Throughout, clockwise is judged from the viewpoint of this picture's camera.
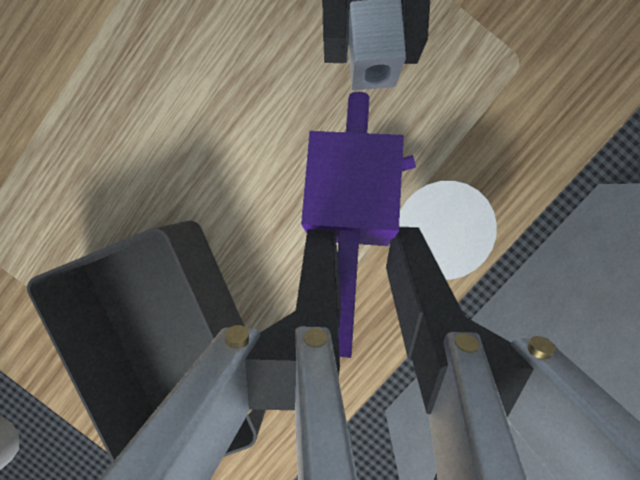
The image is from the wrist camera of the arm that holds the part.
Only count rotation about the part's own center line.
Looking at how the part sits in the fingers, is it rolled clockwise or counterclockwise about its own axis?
Counterclockwise
